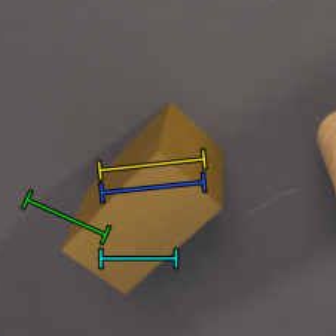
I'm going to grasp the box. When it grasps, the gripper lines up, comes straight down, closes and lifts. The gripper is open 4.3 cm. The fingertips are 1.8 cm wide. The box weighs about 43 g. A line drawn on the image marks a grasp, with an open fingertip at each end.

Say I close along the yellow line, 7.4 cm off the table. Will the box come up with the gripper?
No.
